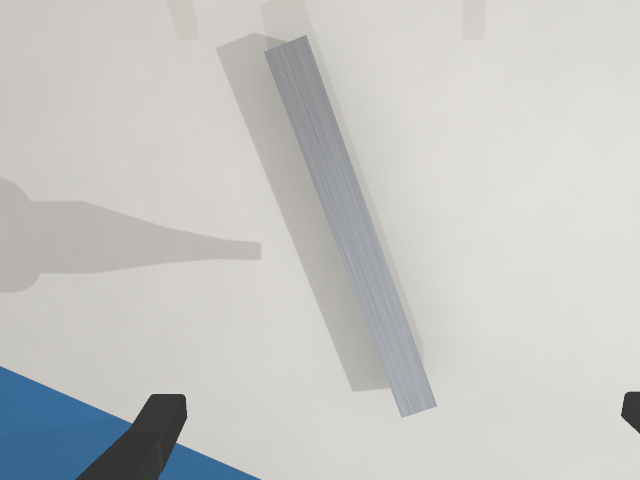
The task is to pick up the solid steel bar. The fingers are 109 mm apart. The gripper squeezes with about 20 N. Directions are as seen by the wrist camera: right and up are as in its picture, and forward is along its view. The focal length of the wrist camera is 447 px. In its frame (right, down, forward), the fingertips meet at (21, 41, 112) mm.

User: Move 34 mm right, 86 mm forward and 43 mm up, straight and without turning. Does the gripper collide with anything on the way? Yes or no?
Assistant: No
